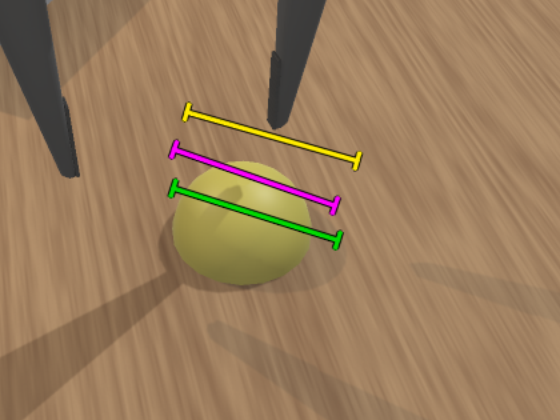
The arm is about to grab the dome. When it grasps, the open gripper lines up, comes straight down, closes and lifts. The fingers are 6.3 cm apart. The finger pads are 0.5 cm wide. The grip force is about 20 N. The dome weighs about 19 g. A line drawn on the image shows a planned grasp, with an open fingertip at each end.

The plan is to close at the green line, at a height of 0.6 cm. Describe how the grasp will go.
It's held firmly, and lifts cleanly.
